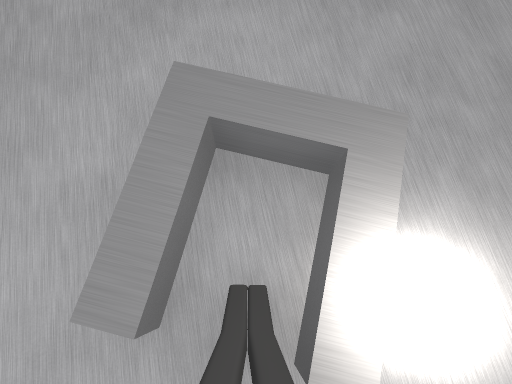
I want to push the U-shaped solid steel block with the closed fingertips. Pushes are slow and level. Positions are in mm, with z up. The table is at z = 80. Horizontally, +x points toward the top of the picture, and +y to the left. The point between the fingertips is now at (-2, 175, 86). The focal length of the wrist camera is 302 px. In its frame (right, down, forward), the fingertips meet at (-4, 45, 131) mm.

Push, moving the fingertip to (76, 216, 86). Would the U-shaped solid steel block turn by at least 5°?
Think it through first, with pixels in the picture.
The push goes from (247, 295) to (168, 134).
In the picture, it goes mostly up.
The center of mass is at (262, 194). Projected to the push's height, it's at (262, 200).
The push's line passes left of the center of mass.
Pushing up, left of the center of mass, turns it clockwise.
Answer: Yes
